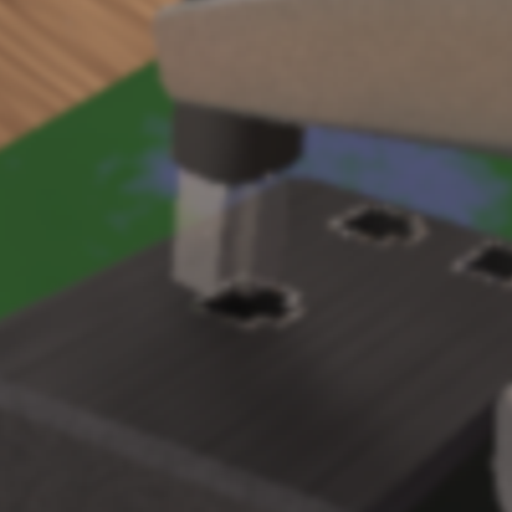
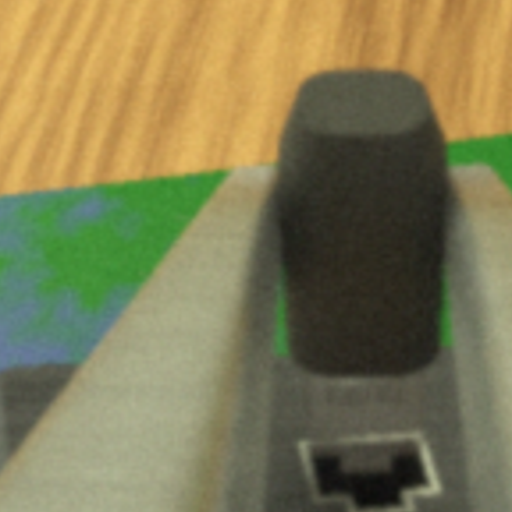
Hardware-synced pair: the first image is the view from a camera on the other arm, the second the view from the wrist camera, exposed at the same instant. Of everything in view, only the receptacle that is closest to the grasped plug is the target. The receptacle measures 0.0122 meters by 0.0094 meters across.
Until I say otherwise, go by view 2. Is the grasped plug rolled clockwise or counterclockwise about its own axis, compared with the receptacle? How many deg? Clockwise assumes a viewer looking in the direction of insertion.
Clockwise, 12 deg
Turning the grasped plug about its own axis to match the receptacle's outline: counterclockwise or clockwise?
Counterclockwise
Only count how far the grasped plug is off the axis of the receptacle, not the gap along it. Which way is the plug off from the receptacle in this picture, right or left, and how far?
Left, 1 mm
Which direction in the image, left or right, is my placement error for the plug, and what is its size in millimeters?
Left, 1 mm
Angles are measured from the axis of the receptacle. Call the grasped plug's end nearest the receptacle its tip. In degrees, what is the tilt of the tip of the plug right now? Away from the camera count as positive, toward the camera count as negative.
+3°
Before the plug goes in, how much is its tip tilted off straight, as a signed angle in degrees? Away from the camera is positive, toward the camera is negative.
+3°
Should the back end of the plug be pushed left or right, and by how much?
Right, 8°
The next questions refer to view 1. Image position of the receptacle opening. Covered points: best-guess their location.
(245, 300)
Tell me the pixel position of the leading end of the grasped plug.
(227, 273)
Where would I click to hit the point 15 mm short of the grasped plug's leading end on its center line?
(237, 158)
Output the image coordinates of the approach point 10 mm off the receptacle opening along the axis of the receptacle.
(258, 220)
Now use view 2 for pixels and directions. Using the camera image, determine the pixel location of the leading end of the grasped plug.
(365, 432)
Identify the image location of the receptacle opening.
(369, 467)
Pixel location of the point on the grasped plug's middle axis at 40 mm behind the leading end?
(362, 145)
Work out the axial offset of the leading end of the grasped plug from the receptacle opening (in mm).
3 mm
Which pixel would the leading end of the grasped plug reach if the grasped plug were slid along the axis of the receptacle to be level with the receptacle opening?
(362, 447)
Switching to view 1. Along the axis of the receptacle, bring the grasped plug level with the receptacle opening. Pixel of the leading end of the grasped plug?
(223, 293)
